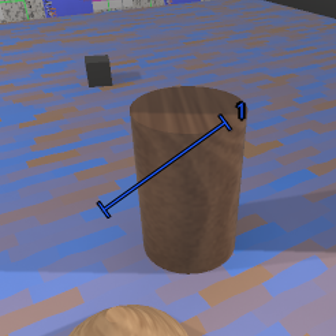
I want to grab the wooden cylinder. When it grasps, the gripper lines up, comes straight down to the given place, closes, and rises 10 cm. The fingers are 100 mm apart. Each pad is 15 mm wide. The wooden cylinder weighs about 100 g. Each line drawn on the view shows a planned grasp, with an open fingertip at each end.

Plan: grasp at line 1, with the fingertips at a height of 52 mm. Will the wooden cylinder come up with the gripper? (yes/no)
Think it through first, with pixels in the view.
Open fingertips: [103, 209] and [225, 122]
Way in: clear.
The fingers overlap it by 28 mm from their tips.
Width at the pads: 51 mm
Once gripped, the pads press on it head-on.
Weight: about 100 g
Center of mass: [189, 182], 8 mm horizontally from the middle of where it's gripped
The pads can hold that.
Answer: yes
